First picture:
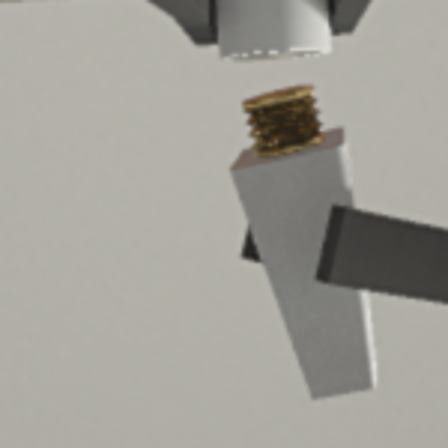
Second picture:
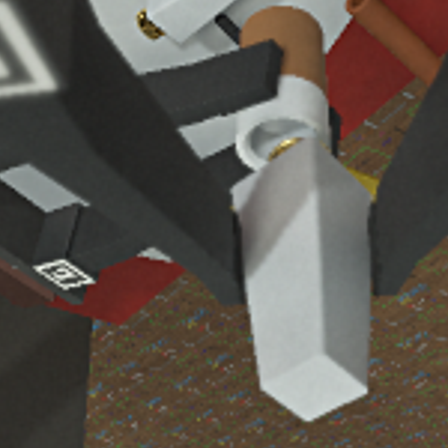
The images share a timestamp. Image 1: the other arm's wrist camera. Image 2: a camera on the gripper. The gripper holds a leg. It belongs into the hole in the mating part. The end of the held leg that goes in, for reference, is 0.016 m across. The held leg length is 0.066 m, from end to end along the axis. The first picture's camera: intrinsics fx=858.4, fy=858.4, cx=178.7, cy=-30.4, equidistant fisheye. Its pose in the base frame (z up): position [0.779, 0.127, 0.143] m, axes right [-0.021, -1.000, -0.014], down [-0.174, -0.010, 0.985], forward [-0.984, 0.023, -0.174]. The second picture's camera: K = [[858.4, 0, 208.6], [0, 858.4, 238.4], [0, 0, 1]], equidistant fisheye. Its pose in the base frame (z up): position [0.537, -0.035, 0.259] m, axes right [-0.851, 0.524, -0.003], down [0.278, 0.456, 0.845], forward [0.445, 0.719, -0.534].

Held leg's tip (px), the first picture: [277, 93]
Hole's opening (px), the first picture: [275, 55]
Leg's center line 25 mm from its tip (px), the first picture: [304, 208]
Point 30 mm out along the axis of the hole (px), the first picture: [285, 204]
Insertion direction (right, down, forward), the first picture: [-0.06, -0.98, 0.18]
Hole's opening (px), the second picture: [283, 145]
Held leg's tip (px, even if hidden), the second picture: [300, 163]
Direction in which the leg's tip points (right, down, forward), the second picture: [0.04, -0.67, 0.74]
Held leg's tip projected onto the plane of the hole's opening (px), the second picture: [299, 139]
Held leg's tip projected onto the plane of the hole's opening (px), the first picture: [274, 57]

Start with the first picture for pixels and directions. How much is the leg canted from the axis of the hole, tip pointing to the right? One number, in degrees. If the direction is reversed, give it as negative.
-9.5

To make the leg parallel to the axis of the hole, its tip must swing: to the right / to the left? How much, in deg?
9.5° right

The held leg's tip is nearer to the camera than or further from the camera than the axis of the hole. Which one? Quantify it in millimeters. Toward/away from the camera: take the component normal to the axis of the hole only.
4.6 mm further

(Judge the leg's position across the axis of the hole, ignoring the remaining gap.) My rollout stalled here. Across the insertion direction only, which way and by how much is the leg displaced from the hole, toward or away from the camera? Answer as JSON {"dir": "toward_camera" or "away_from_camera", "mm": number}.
{"dir": "away_from_camera", "mm": 4.6}

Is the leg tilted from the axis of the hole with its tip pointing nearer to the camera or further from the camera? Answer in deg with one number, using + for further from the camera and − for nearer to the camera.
-7.9

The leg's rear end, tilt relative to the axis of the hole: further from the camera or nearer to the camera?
Further

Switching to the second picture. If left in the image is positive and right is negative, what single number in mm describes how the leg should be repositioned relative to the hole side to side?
+4.0 mm

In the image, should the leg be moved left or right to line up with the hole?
Left
